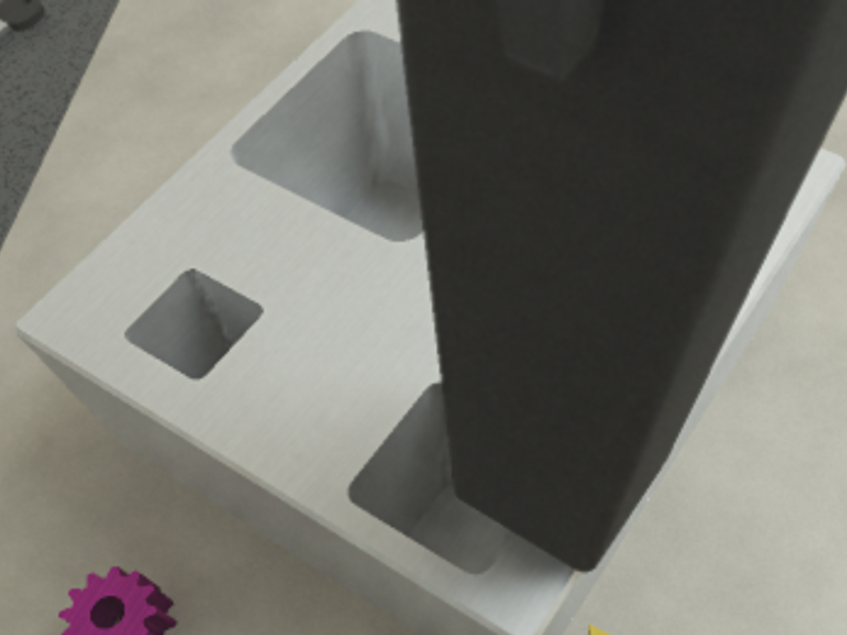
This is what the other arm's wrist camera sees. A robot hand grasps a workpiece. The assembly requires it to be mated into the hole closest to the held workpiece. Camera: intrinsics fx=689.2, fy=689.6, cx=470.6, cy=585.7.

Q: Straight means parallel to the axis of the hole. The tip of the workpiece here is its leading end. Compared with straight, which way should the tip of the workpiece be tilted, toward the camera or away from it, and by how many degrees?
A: Toward the camera, 2°

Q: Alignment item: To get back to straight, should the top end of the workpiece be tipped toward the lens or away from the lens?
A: The top end should be tipped 2° away from the lens.

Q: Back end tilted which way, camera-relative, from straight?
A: Toward the camera.

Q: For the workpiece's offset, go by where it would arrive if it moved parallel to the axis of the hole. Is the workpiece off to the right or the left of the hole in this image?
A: The right

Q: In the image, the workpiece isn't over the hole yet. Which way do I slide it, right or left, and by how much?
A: Left, 25.0 mm

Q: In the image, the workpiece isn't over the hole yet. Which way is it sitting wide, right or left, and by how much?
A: Right, 25.0 mm
